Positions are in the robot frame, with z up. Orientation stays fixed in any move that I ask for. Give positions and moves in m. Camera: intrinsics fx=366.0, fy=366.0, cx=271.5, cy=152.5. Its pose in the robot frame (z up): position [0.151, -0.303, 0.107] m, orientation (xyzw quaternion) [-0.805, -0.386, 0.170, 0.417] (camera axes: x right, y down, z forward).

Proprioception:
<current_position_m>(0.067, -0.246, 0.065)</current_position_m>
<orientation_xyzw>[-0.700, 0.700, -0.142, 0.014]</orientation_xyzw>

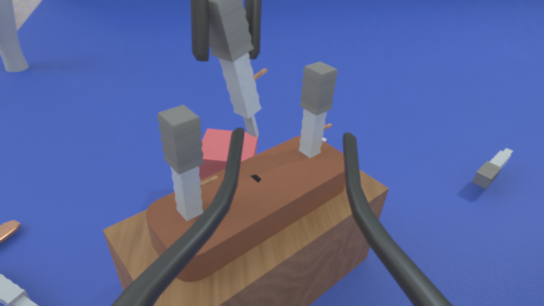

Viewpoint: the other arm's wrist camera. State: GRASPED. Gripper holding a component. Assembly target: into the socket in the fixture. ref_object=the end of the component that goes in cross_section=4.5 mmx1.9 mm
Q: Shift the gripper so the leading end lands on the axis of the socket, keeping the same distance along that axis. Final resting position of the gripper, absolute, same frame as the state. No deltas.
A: (0.068, -0.245, 0.065)
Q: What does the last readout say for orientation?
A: [-0.700, 0.700, -0.142, 0.014]
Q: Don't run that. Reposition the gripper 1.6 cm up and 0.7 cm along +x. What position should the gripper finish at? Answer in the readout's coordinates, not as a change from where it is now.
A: (0.074, -0.246, 0.081)
